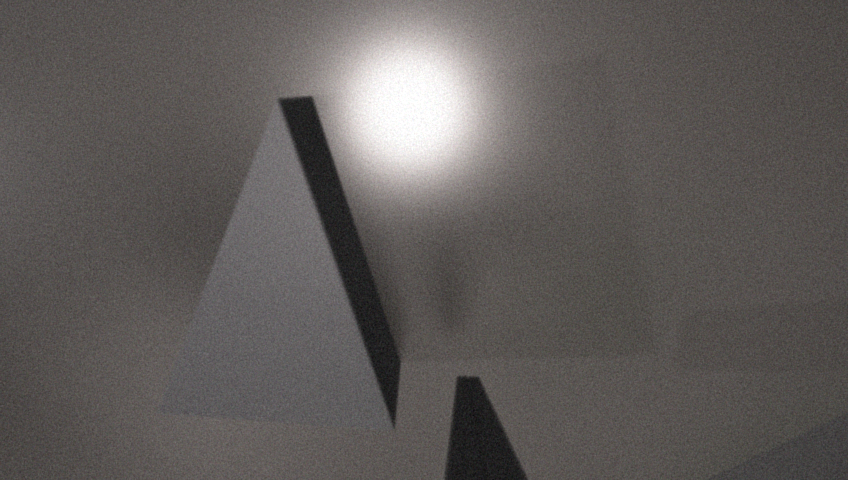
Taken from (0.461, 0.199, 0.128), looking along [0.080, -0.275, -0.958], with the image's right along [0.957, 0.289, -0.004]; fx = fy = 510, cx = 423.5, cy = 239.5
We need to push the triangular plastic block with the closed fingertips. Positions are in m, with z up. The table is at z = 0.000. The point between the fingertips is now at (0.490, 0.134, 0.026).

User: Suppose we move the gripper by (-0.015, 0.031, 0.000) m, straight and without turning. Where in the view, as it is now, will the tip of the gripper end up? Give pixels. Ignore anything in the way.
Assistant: (445, 266)

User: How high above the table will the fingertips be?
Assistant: 0.026 m

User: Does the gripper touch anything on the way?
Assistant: No.

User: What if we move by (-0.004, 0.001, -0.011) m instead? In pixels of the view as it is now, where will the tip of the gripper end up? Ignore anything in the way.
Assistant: (448, 369)

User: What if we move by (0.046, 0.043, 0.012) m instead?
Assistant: (770, 316)
